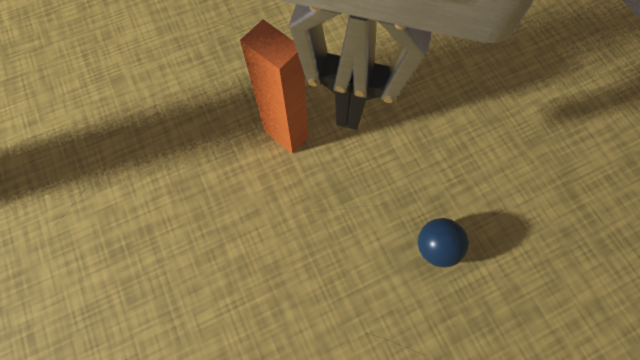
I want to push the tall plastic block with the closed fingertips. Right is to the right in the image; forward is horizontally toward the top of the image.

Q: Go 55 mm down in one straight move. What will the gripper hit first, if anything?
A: Nothing
